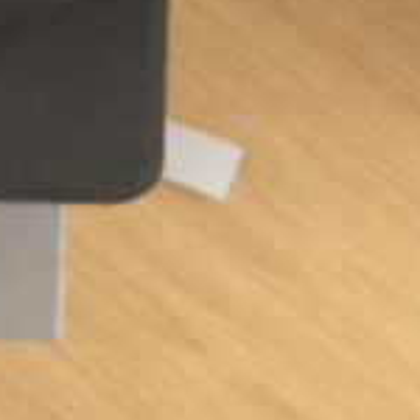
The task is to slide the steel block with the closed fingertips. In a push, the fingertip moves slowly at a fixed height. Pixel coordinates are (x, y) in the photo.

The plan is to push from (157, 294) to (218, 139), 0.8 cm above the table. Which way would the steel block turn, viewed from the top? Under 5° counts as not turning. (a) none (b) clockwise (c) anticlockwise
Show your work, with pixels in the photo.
In the photo, it goes mostly up.
The center of mass is at (188, 157).
The push's line passes right of the center of mass.
Pushing up, right of the center of mass, turns it counterclockwise.
Answer: c
